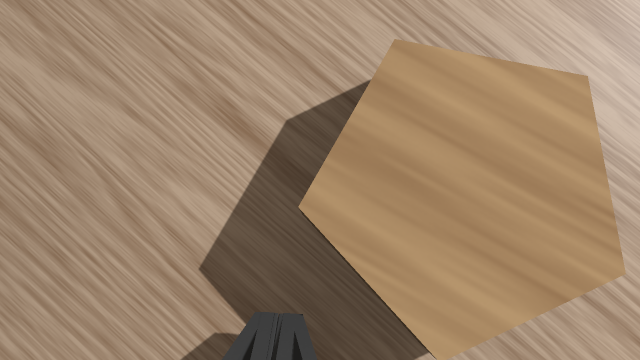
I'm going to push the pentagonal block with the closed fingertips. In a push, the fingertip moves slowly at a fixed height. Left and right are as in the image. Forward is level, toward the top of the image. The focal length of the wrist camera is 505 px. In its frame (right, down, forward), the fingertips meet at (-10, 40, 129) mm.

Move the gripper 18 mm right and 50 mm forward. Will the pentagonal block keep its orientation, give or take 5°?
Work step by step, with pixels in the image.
The push goes from (278, 338) to (349, 145).
In the image, it goes mostly up.
The center of mass is at (455, 193). Projected to the push's height, it's at (449, 195).
The push's line passes left of the center of mass.
Pushing up, left of the center of mass, turns it clockwise.
Answer: No
